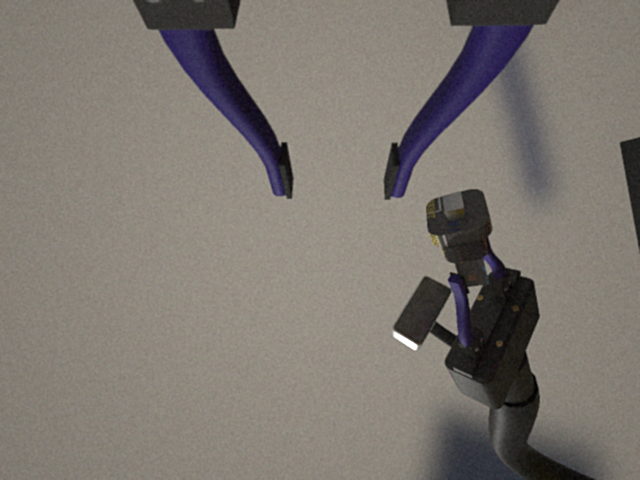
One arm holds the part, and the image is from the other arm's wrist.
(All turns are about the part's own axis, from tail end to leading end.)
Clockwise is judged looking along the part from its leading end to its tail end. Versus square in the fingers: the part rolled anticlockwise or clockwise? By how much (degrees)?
anticlockwise, 30°
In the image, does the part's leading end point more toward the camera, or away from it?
toward
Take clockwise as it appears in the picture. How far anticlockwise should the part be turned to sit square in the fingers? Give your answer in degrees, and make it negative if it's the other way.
-30
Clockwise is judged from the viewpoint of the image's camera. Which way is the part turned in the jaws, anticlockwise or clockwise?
anticlockwise
